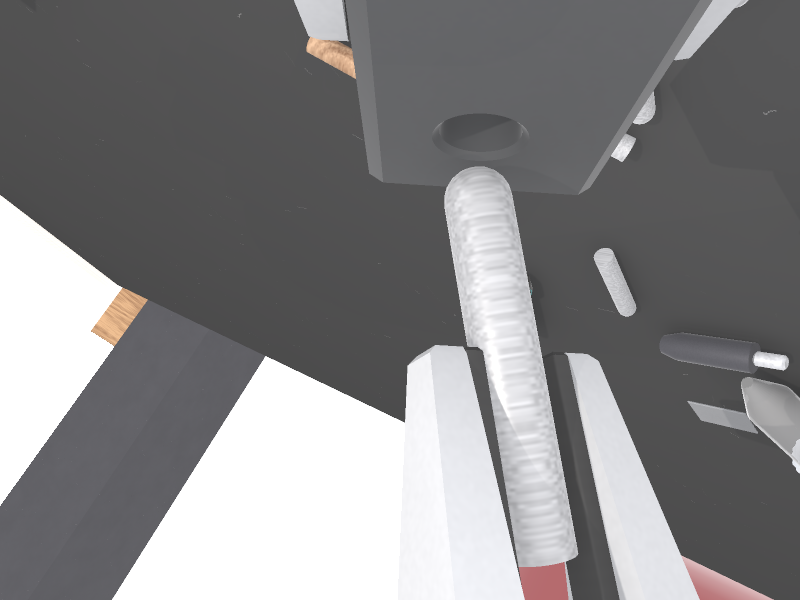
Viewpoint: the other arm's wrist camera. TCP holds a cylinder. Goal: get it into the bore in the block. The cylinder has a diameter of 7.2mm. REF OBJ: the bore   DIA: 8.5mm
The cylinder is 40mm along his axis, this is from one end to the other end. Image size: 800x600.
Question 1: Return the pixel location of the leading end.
(472, 169)
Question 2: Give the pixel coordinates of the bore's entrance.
(480, 138)
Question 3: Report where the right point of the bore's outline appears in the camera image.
(521, 139)
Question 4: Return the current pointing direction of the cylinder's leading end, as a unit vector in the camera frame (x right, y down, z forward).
[-0.15, -0.97, 0.17]
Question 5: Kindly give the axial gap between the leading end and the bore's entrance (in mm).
2
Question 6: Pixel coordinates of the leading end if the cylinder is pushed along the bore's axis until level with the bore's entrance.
(473, 154)
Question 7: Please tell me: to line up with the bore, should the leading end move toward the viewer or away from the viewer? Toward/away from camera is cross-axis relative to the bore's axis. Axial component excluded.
Toward
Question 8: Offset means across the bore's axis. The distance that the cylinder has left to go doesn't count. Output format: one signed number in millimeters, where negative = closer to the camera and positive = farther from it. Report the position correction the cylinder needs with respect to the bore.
-4
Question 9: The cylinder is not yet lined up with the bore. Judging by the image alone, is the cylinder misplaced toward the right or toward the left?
Toward the left
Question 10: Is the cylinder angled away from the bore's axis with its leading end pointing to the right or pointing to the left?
Left
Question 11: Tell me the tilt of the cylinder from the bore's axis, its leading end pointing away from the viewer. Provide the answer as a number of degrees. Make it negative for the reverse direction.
-5.4
